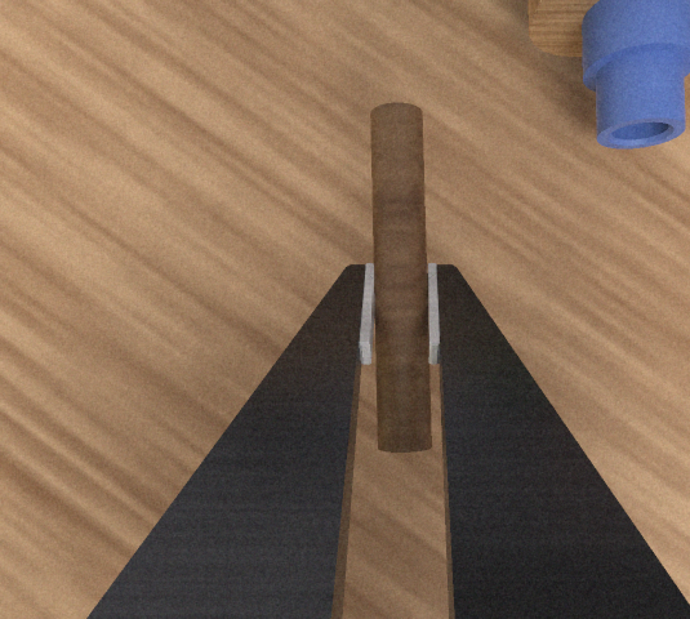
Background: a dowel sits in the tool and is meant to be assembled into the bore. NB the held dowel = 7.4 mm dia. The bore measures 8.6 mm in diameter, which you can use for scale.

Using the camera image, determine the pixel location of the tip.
(396, 113)

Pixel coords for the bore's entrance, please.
(639, 134)

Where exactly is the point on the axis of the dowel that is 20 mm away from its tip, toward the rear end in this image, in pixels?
(400, 253)

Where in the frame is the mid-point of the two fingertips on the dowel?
(401, 273)

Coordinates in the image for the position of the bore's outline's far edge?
(635, 143)

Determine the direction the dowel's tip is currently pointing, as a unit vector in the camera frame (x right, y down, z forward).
[-0.03, -1.00, 0.06]

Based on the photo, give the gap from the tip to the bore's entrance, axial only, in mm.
1.5

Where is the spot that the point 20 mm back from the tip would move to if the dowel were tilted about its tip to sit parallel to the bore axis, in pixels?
(396, 253)

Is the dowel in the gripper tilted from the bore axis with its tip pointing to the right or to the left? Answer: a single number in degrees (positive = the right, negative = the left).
-1.5

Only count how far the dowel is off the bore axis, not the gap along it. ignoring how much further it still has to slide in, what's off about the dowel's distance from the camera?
it's too close

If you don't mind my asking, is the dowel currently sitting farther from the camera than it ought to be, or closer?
closer
